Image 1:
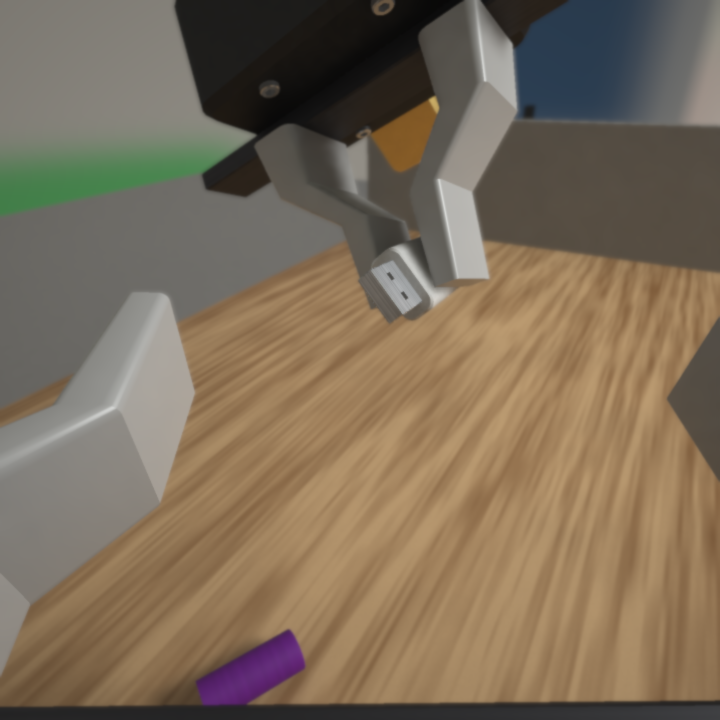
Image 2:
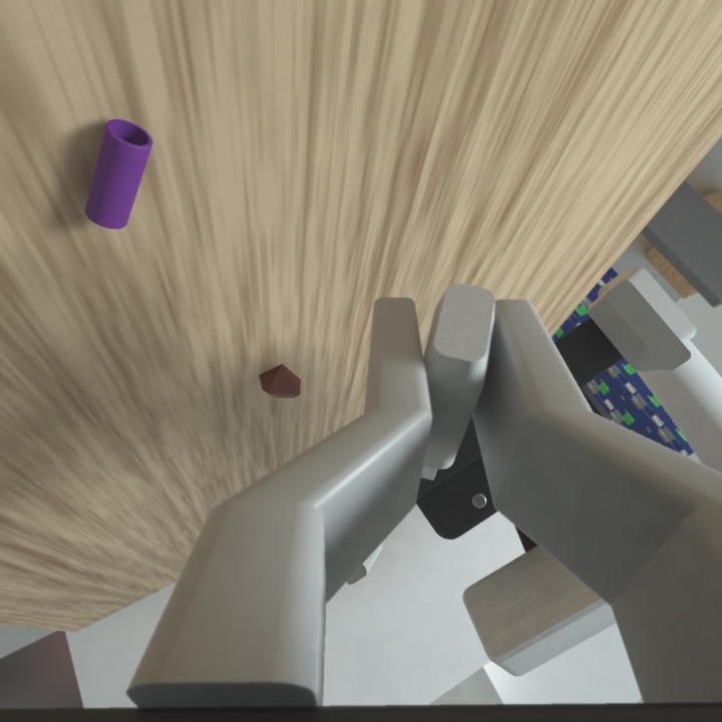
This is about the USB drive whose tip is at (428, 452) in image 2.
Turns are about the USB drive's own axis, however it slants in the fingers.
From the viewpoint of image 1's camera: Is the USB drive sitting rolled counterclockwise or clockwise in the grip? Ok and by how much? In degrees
16° counterclockwise
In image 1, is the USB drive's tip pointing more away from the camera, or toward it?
Toward
